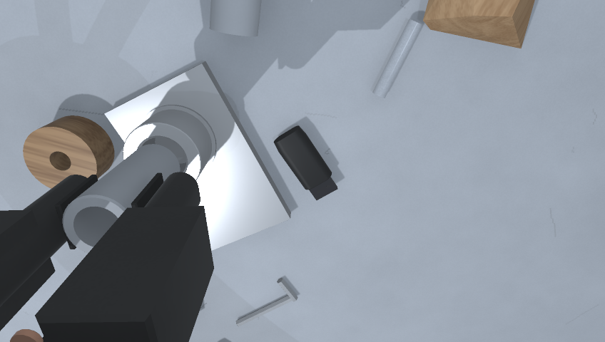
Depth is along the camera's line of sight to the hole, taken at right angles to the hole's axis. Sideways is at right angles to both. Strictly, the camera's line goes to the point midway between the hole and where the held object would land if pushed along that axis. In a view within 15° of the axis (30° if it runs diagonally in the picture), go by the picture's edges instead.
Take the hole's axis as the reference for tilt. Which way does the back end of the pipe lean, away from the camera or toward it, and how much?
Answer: Toward the camera, 5.6 degrees.
